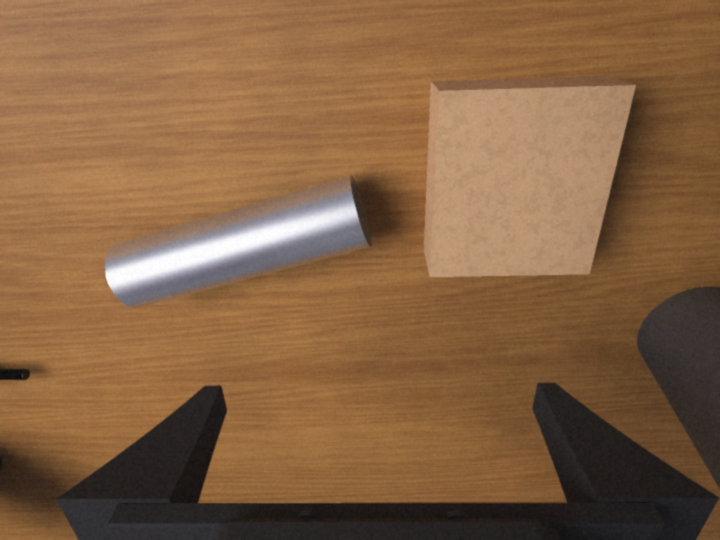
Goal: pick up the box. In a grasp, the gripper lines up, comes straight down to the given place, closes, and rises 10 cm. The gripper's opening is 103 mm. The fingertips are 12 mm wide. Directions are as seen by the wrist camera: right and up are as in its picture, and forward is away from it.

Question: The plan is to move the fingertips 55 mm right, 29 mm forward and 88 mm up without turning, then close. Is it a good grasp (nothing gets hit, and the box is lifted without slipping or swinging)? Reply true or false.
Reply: true
